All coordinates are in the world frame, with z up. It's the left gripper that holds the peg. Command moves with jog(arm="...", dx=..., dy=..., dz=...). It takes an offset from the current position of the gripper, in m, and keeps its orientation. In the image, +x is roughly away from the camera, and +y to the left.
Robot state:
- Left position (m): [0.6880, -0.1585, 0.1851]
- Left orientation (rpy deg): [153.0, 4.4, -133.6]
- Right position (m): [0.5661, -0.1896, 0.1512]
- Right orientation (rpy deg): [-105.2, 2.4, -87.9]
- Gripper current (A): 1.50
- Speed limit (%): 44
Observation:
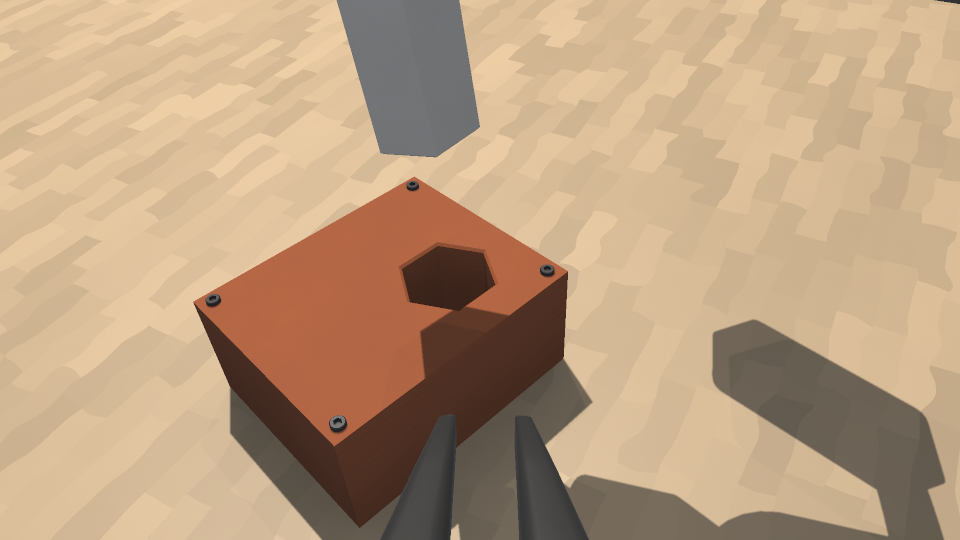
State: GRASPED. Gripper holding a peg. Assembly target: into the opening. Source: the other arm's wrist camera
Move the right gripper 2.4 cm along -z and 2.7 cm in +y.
jog(arm="right", dx=0.0000, dy=0.0270, dz=-0.0240)
